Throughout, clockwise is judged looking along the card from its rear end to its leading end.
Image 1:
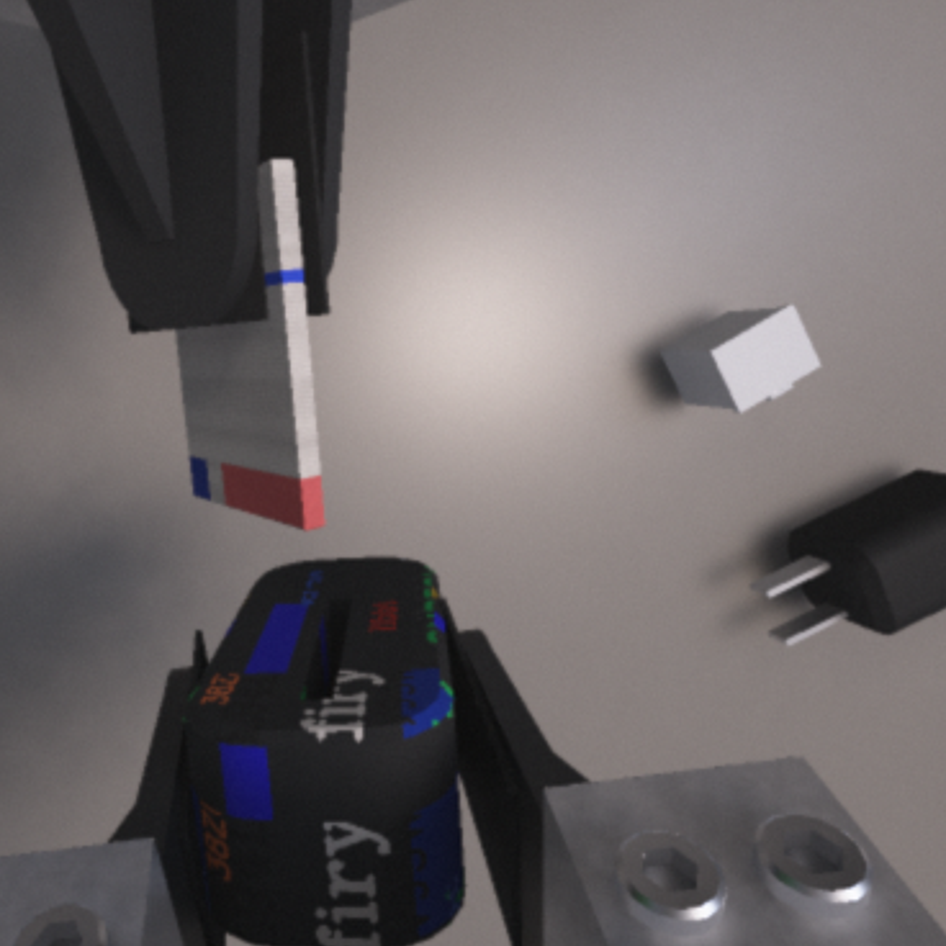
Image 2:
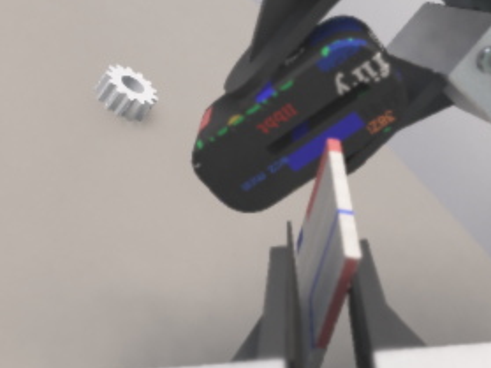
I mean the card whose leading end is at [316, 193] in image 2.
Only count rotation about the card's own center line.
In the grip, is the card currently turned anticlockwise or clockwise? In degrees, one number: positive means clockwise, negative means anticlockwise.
19
